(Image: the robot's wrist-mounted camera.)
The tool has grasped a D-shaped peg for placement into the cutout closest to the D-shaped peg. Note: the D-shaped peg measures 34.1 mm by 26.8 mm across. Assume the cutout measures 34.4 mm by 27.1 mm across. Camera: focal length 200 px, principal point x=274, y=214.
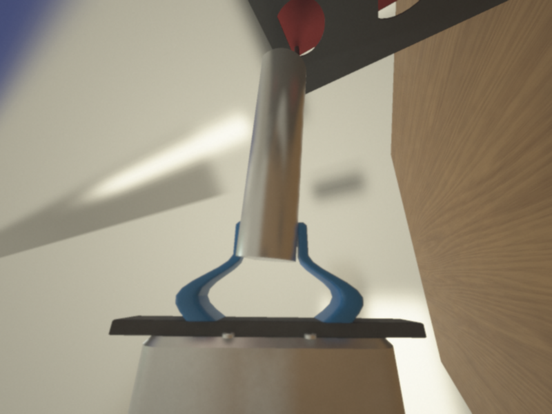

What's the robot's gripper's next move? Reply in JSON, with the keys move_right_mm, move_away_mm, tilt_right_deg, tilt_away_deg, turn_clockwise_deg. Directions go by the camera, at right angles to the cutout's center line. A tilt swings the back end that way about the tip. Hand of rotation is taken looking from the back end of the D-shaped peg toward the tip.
{"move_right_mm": 14.1, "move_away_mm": -9.4, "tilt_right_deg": 7, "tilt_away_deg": -2, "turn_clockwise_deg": -15}
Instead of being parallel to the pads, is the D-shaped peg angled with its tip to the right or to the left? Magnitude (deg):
Right, 4 degrees
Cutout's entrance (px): x=299, y=30
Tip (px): x=281, y=74
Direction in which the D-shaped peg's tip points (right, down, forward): [0.09, -0.96, 0.27]
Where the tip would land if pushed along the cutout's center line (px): x=280, y=49
